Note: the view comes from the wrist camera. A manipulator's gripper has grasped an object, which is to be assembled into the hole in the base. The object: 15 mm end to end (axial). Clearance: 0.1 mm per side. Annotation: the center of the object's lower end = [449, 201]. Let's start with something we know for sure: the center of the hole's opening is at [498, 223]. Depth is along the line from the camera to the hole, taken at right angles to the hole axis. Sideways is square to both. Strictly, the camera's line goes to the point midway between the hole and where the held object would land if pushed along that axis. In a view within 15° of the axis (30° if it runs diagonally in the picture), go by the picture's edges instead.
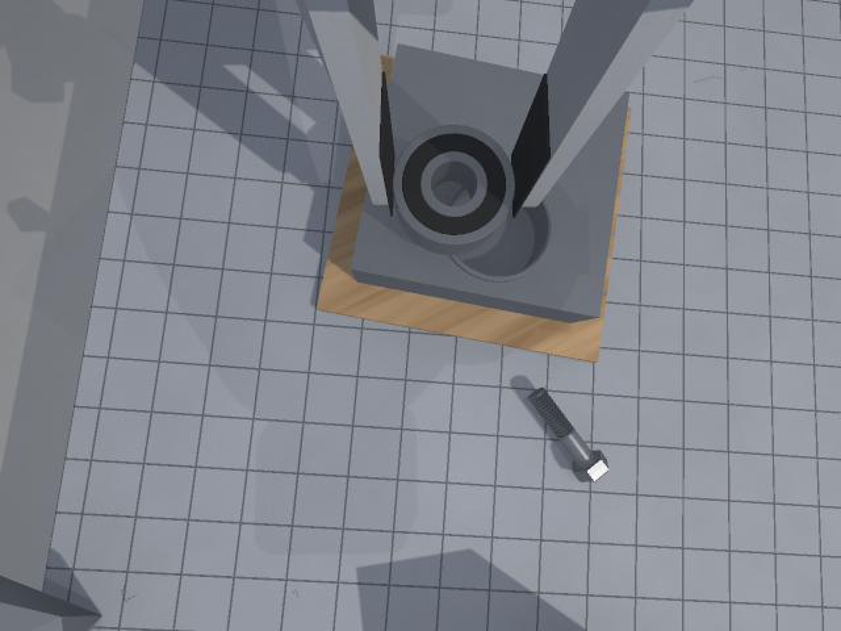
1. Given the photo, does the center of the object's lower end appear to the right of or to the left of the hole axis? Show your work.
Lower end at [449, 201], hole at [498, 223]
Gap along the axis ≈ 5.7 mm
Pushed straight in, it lands at [447, 207]
Its miss has a component of 52.0 px to the left
Scale that way ≈ 2.83 px/mm
Offset = 52.0 / 2.83 = 18.4 mm
So: left

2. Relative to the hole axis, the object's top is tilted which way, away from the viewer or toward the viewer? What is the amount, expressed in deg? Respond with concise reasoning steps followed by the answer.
If it were straight, the object would be seen about 24° from end-on
It's seen about 21° from end-on
Its top leans 24 - 21 = 3° toward the viewer, so its lower end points away from the viewer
So: toward, 3°

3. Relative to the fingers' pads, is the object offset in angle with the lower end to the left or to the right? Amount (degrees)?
left, 1°

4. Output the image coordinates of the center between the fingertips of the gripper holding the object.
[452, 185]

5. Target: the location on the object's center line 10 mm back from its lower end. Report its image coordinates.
[452, 189]

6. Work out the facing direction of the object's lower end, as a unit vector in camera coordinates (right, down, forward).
[-0.01, 0.06, 1.00]

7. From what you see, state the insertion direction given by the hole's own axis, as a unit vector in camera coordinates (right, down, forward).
[-0.05, 0.10, 0.99]

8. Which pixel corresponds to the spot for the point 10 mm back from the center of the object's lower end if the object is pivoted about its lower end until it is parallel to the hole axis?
[454, 188]
